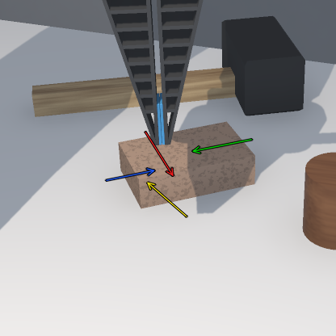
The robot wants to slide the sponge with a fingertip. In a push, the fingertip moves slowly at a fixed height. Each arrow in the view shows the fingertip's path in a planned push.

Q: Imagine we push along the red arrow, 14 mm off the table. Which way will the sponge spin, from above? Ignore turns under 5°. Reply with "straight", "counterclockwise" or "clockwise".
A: counterclockwise
